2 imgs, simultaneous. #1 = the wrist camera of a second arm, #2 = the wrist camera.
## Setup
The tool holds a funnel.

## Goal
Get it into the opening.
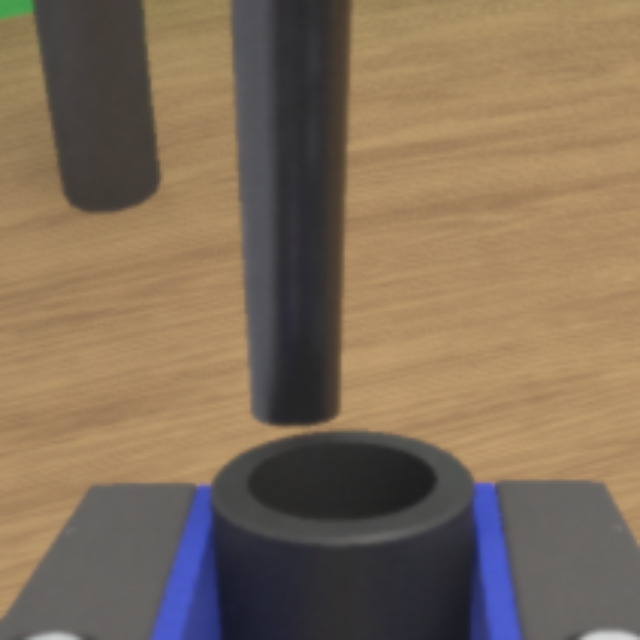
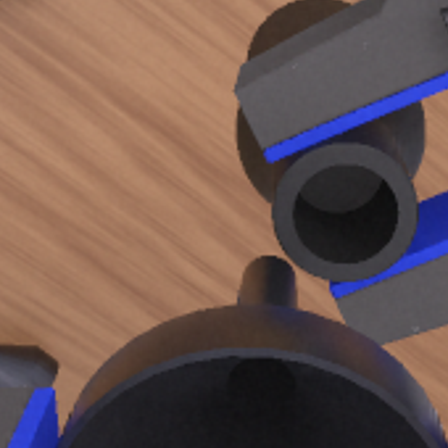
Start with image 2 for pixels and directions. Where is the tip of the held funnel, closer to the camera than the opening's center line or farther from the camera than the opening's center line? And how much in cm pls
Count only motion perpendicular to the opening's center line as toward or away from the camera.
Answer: Farther, 0.92 cm

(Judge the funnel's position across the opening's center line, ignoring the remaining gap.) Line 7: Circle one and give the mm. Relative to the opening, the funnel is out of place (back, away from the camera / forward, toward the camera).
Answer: Back, away from the camera, 9.2 mm

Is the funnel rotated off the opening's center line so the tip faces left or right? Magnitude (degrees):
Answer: Right, 0.9 degrees

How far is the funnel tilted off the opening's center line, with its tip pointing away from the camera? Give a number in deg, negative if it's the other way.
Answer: 0.5

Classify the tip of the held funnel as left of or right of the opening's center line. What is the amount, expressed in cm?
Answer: Left, 1.15 cm

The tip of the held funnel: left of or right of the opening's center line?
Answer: Left
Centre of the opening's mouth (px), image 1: x=342, y=479
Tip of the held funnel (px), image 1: x=295, y=411
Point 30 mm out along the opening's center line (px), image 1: x=335, y=97
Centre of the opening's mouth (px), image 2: x=345, y=214
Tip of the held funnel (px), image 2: x=269, y=280
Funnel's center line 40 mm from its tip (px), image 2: x=260, y=400
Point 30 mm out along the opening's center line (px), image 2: x=358, y=288
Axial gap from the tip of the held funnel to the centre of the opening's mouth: 0.02 cm
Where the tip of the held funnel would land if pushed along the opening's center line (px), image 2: x=269, y=280
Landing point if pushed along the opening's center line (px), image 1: x=295, y=413
